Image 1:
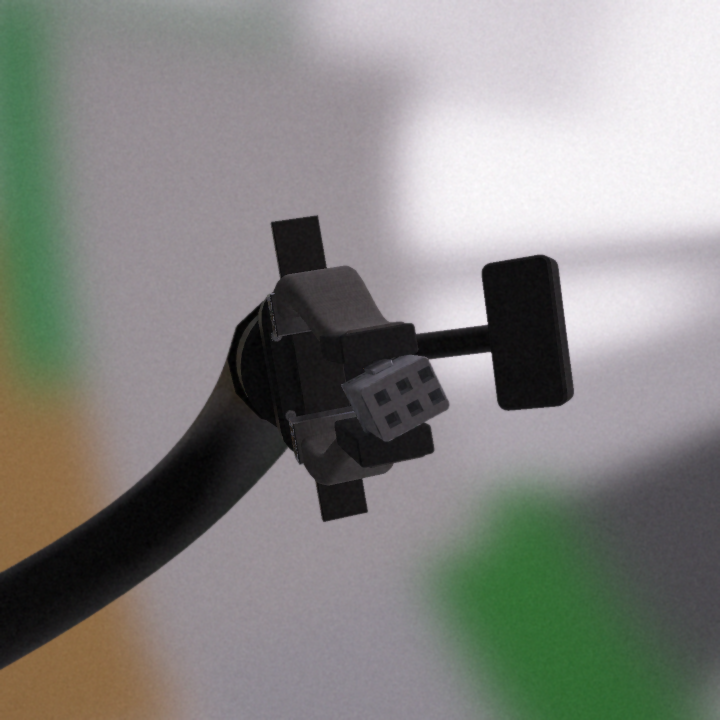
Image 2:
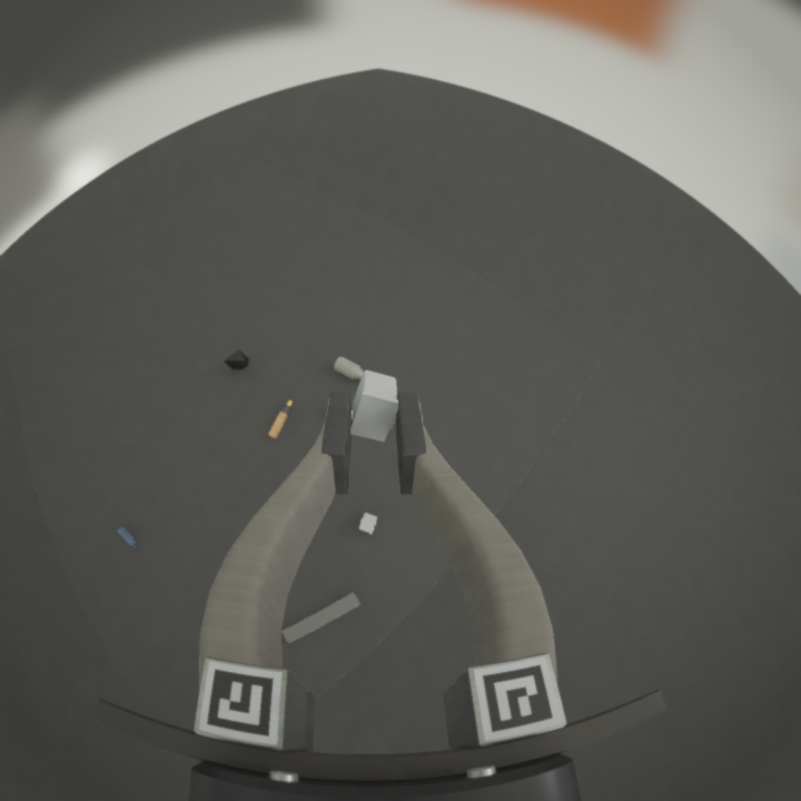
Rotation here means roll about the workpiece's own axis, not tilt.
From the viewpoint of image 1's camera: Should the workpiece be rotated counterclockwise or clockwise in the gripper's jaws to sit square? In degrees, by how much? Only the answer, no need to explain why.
Clockwise, 17°
